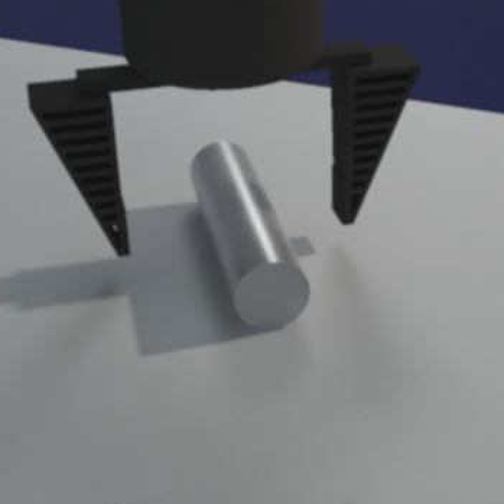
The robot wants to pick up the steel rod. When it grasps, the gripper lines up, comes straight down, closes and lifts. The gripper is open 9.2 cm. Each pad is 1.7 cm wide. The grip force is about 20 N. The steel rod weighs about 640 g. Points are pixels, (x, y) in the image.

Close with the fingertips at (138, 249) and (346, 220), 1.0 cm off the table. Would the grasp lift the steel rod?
Yes.
